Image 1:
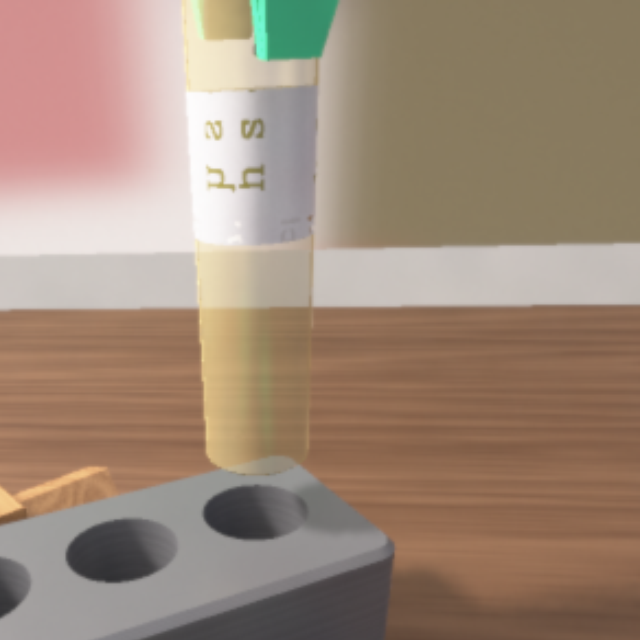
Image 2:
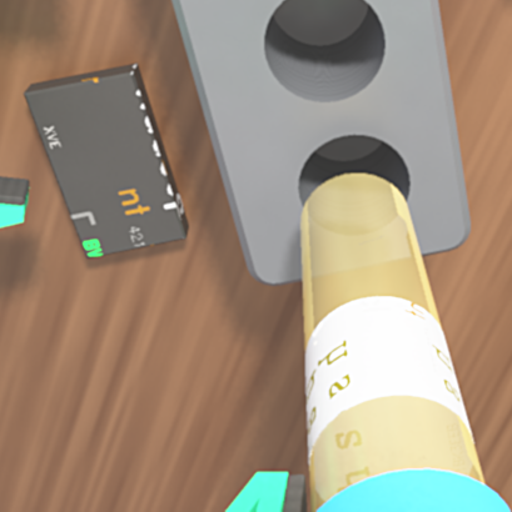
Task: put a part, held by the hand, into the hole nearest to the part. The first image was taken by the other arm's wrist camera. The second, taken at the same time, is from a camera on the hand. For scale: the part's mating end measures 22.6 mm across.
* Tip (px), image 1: (257, 454)
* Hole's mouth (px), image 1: (255, 510)
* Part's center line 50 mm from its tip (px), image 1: (254, 215)
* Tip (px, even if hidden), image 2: (355, 220)
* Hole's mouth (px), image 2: (354, 186)
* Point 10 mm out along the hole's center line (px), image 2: (357, 206)
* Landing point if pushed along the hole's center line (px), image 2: (350, 188)
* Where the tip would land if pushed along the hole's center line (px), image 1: (258, 512)

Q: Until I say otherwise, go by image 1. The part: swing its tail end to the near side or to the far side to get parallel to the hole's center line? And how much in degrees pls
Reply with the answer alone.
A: 0°

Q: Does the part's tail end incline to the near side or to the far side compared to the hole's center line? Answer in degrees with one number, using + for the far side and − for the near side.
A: 0

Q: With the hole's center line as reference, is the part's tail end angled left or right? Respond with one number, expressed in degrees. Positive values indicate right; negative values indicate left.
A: 0
